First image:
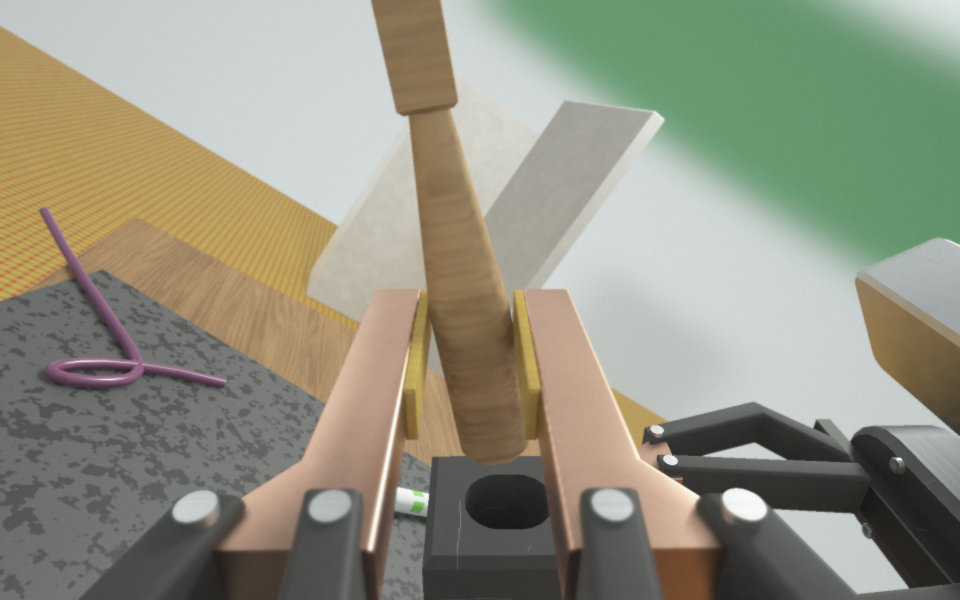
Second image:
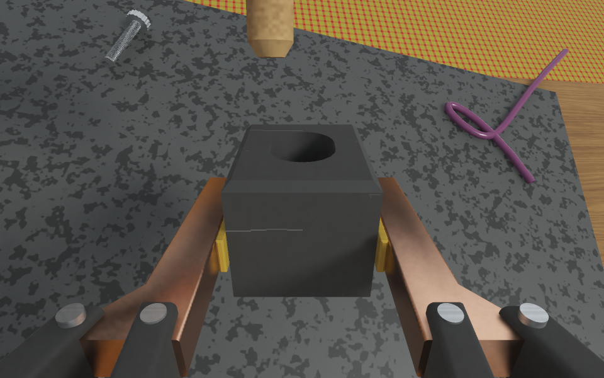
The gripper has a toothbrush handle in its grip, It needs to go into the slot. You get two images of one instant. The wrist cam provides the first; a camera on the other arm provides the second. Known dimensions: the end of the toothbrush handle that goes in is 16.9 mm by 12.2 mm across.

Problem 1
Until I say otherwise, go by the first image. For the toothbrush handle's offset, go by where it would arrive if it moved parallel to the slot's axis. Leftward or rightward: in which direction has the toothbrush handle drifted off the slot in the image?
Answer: Leftward

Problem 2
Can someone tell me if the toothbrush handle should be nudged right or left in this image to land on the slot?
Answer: It should be nudged right.

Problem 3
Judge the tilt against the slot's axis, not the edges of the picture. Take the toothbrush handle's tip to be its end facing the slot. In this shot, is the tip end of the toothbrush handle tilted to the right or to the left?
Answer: It's tilted to the right.

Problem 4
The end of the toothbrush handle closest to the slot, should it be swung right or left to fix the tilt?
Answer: It should be swung left.

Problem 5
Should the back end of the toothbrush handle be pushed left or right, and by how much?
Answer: Right, 10.1°

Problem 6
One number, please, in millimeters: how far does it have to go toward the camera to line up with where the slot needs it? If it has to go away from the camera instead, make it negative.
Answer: -9 mm
